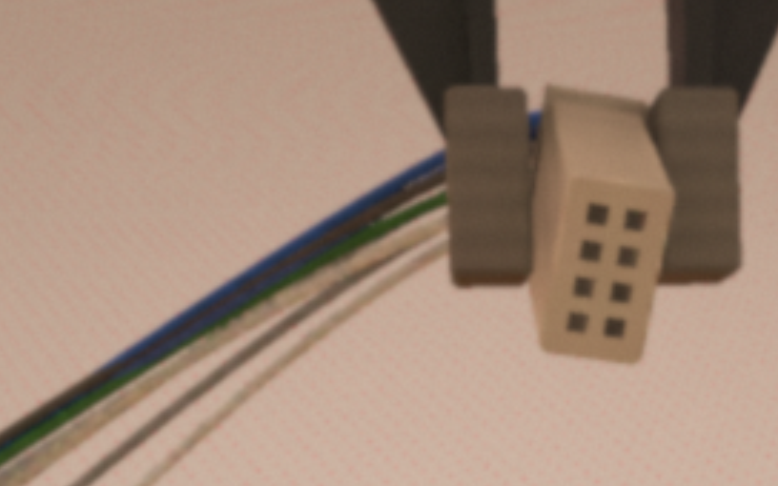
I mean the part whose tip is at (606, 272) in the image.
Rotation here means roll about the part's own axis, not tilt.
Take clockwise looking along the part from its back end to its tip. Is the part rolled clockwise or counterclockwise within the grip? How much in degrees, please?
Counterclockwise, 10°
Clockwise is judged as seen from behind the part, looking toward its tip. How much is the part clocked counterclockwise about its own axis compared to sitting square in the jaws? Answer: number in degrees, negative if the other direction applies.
10
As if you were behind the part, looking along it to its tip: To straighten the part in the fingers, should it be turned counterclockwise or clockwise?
Clockwise
